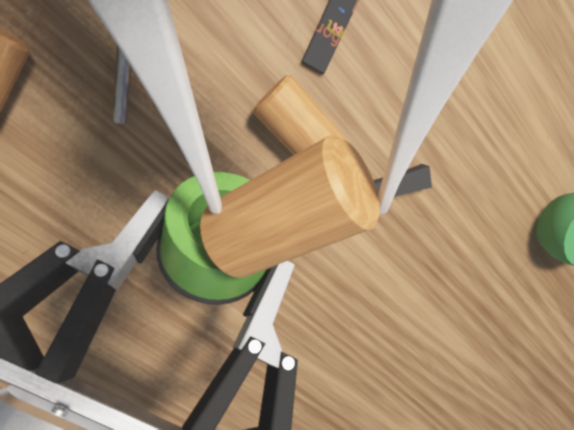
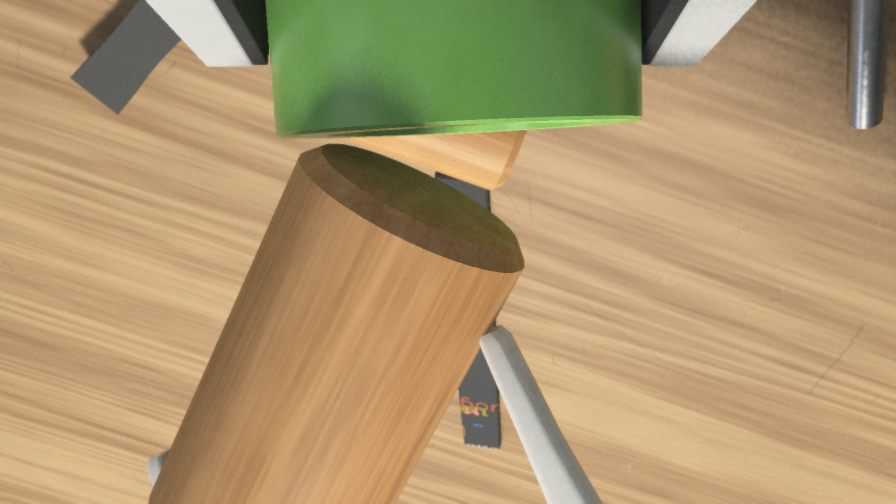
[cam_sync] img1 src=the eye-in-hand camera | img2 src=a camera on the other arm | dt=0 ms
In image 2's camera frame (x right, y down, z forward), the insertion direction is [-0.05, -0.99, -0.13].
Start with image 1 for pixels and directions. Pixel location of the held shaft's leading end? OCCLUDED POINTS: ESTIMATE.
x=229, y=239
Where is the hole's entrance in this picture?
x=228, y=217
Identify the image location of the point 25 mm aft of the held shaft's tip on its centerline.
x=281, y=215
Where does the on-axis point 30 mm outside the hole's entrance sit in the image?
x=247, y=170
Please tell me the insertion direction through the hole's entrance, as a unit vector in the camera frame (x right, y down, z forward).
[-0.35, 0.55, 0.76]
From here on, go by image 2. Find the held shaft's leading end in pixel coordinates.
x=421, y=193
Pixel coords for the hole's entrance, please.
x=458, y=129
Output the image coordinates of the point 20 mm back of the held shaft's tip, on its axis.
x=354, y=331
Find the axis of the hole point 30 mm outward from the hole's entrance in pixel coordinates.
x=468, y=343
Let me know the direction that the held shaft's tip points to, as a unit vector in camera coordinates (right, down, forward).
[0.44, -0.86, -0.26]
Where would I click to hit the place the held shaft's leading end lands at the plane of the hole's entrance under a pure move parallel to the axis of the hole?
x=418, y=129
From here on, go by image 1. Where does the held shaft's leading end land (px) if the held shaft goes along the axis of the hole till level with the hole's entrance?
x=225, y=249
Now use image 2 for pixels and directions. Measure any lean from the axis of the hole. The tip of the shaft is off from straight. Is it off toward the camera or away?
toward
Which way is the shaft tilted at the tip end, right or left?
Right
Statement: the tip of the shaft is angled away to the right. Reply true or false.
true
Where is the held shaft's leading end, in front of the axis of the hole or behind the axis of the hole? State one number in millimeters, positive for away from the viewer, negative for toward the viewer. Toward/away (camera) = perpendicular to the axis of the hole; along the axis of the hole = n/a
-14.0
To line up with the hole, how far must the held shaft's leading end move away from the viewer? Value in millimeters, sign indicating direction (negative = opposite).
14.0
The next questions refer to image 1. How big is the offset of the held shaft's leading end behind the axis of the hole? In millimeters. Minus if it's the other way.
-14.5
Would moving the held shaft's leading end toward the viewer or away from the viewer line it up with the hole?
Away
